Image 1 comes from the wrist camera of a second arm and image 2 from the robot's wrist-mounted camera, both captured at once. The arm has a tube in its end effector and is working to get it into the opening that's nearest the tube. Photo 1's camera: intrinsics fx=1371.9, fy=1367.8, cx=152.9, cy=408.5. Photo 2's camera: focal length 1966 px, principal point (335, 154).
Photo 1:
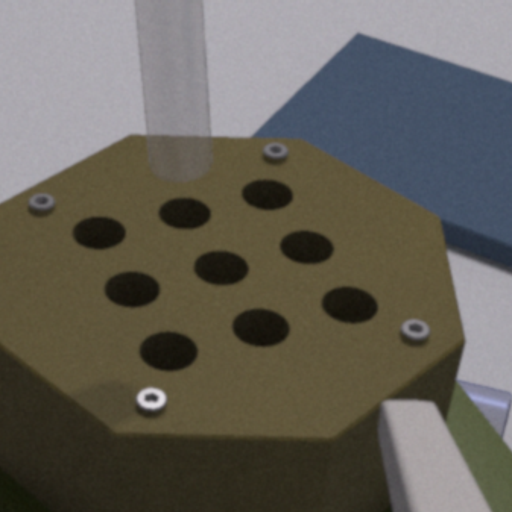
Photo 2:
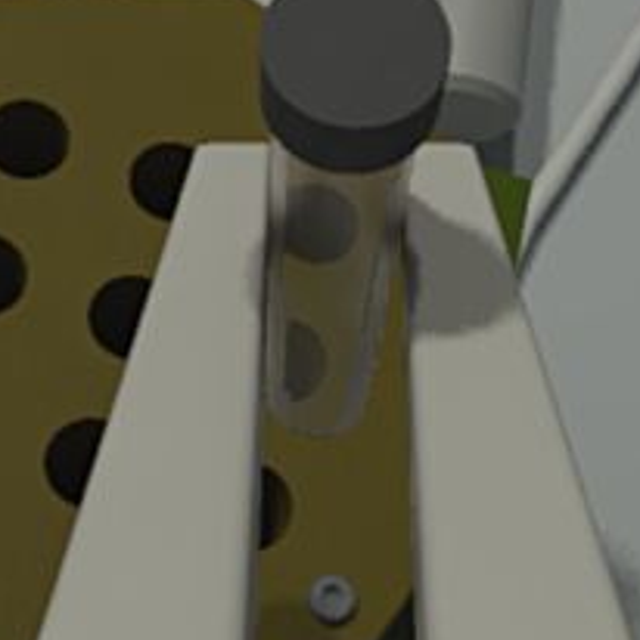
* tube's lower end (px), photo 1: (181, 168)
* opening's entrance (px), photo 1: (168, 351)
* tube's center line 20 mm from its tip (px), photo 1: (171, 31)
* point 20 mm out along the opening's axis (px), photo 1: (172, 251)
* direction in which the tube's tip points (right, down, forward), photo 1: [0.08, 0.79, 0.61]
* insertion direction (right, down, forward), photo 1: [-0.02, 0.70, 0.71]
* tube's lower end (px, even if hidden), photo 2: (316, 390)
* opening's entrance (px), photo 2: (247, 505)
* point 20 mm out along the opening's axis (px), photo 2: (284, 449)
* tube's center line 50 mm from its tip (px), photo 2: (345, 138)
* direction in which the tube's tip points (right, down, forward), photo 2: [-0.04, 0.42, 0.91]
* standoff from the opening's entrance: 34.2 mm
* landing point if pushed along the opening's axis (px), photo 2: (247, 495)
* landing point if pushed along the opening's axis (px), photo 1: (174, 348)
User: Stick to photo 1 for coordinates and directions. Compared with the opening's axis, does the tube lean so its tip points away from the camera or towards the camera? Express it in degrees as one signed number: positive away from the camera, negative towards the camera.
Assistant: -8
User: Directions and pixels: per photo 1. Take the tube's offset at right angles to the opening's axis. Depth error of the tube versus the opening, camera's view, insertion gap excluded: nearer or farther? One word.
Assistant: farther
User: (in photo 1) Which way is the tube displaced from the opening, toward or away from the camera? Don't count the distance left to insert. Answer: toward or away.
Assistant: away
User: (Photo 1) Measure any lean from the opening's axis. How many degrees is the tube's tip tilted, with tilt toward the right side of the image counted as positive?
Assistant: 6°
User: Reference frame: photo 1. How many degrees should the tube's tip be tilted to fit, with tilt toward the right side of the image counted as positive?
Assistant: -6°
